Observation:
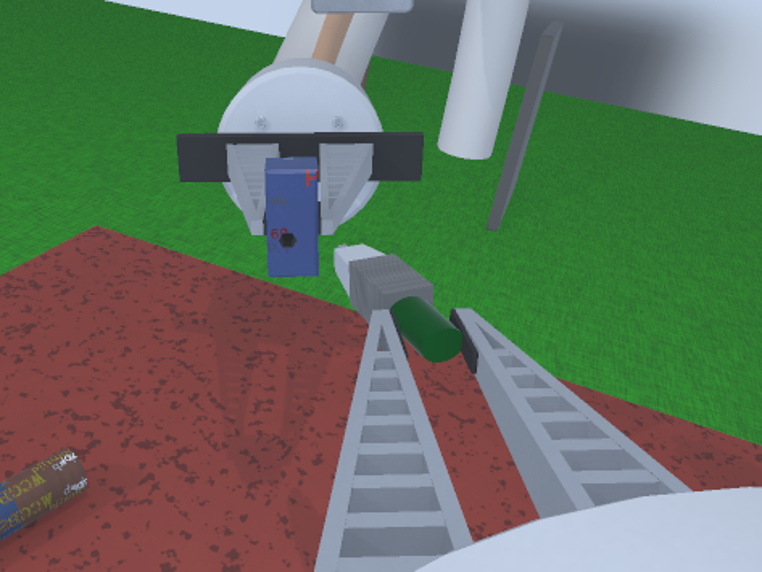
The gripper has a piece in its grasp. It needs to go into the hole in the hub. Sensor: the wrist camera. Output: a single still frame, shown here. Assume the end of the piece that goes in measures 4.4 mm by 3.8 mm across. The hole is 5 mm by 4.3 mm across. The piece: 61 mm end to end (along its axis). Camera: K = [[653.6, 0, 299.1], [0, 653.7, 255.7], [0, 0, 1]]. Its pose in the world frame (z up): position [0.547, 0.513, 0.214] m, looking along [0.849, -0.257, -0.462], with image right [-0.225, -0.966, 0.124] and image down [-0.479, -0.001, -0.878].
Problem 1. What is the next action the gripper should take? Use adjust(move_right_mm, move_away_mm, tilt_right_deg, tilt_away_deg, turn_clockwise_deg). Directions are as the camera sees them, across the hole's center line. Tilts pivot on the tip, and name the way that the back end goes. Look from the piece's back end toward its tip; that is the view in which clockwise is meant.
adjust(-15.7, -3.0, -16, -1, 3)
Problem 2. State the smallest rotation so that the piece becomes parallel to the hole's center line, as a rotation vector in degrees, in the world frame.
[-2, -2, -16]
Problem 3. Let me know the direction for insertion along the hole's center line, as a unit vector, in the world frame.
[0.97, -0.22, -0.11]
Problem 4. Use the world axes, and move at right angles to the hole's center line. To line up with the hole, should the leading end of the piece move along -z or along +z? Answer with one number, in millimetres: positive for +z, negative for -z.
-0.7
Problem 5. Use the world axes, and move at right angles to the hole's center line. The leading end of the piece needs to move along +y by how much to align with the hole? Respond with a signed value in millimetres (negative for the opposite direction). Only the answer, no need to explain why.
+15.6
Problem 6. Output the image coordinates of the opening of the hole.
(287, 240)
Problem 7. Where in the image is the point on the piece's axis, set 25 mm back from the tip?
(375, 282)
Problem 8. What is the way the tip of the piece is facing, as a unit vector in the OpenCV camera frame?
[-0.30, -0.34, 0.89]
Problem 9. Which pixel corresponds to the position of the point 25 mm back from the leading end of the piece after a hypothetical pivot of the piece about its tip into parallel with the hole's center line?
(349, 285)
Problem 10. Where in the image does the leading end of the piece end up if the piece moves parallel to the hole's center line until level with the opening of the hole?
(340, 244)
